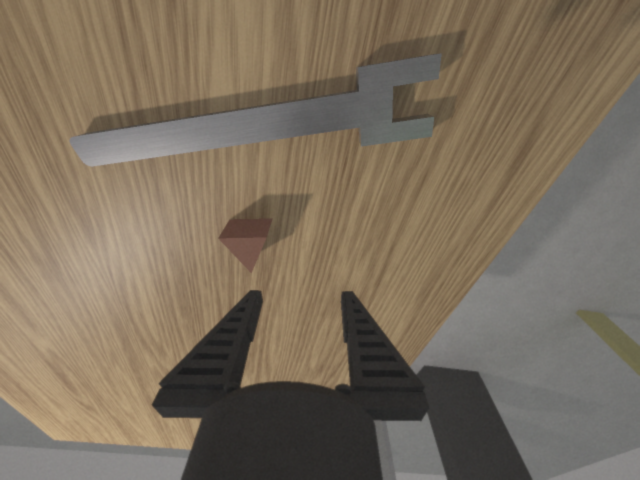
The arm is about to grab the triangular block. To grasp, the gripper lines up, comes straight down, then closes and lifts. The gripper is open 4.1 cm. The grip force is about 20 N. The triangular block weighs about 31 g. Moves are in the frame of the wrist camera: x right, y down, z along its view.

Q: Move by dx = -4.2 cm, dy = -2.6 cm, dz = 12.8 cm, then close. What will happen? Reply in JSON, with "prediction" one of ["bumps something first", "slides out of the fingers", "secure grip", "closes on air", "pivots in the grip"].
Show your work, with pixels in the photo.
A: Open fingertips: [250, 242] and [289, 243]
Their height above the table: 1.3 cm
Way in: a finger hits the triangular block at [244, 252].
Answer: {"prediction": "bumps something first"}

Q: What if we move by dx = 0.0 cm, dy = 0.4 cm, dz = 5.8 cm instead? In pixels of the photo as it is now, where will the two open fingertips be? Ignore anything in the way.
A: [280, 284] and [334, 284]

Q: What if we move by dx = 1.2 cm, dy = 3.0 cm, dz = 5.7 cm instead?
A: [295, 318] and [350, 319]
